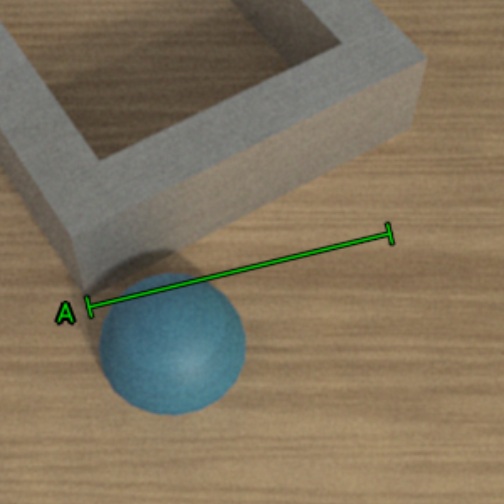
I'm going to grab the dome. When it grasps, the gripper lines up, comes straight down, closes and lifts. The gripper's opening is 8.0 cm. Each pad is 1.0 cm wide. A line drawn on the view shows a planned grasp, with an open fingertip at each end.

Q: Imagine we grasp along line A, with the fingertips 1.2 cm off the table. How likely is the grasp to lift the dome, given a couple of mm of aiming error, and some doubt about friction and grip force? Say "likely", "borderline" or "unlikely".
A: unlikely
